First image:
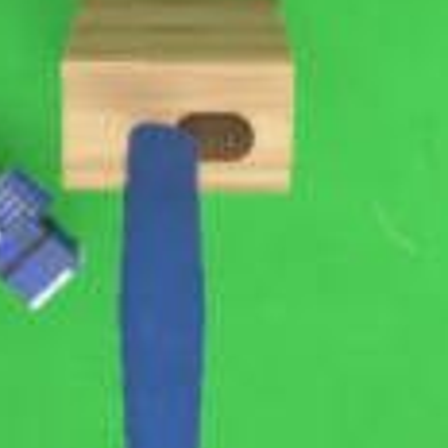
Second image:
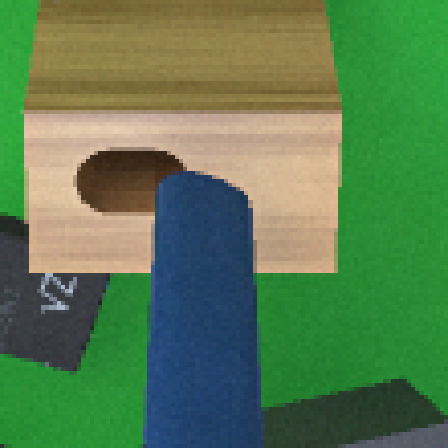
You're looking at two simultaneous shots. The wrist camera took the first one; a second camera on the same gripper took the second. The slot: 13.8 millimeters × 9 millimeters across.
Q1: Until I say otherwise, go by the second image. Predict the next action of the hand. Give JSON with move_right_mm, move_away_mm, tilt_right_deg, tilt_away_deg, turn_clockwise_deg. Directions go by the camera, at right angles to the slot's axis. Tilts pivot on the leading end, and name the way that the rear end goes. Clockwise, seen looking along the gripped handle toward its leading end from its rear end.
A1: {"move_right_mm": -8.5, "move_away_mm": -0.6, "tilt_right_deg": 1, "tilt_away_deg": 4, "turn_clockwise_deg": -19}
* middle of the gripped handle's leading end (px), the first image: (162, 135)
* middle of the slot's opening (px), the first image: (213, 137)
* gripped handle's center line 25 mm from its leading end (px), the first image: (162, 204)
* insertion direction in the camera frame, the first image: [0.01, -0.31, 0.95]
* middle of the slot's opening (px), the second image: (132, 182)
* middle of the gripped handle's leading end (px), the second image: (203, 190)
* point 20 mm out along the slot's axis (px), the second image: (129, 268)
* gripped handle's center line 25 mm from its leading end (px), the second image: (203, 287)
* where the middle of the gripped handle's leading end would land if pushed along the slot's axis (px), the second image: (203, 186)
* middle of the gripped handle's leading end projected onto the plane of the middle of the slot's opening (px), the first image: (162, 133)
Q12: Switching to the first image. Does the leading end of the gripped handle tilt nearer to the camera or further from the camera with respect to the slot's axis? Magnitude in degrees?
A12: 4° nearer
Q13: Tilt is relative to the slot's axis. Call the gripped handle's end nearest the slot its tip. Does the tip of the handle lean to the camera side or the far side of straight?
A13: It leans to the camera side, by 4°.
